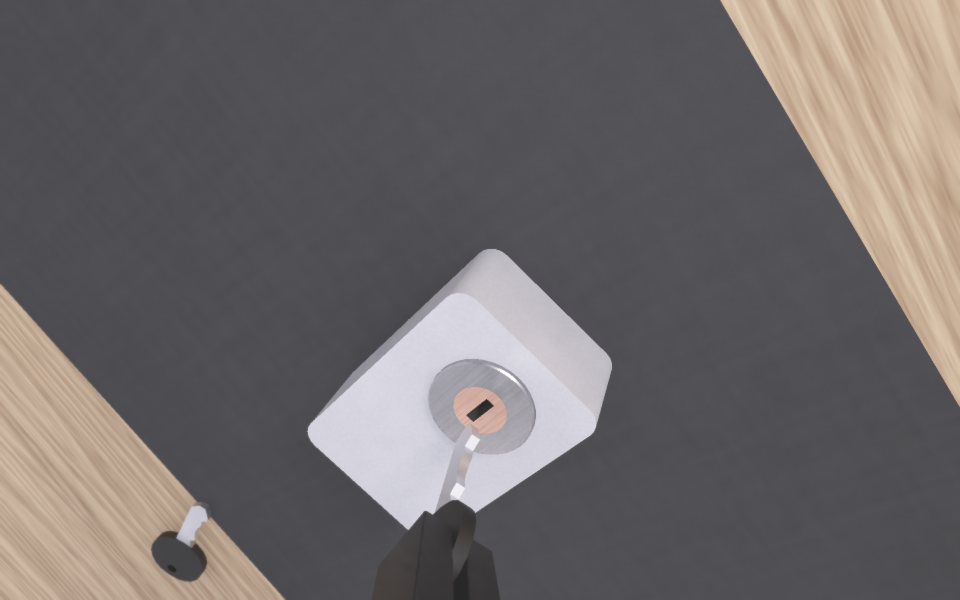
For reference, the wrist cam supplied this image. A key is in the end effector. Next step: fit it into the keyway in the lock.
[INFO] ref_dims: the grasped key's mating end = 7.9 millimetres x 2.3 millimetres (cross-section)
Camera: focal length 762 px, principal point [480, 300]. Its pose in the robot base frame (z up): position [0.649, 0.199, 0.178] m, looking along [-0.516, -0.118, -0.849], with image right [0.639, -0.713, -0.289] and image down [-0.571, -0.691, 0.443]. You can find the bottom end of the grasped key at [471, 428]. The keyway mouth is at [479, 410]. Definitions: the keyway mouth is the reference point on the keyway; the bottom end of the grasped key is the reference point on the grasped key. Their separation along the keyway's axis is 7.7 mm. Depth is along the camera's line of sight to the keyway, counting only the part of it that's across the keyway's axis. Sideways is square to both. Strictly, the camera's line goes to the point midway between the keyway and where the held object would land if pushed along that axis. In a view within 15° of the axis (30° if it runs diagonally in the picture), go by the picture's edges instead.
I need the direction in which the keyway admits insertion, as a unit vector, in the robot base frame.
[0.00, 0.00, -1.00]
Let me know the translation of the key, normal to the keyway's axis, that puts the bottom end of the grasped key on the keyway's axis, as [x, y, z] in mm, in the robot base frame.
[-0.1, 0.1, 0.0]
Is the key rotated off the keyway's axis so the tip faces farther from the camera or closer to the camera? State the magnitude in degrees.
closer, 7°
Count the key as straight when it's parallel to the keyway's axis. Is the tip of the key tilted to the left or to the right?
The tip is tilted to the left.
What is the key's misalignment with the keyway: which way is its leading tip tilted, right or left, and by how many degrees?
Left, 8 degrees
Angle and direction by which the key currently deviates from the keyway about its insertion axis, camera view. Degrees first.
4° counterclockwise
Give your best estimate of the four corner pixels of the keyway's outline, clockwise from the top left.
[465, 415], [486, 398], [494, 405], [473, 422]
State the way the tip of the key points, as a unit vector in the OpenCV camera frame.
[0.20, -0.59, 0.78]
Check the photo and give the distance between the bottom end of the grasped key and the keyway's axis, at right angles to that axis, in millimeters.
0.1 mm
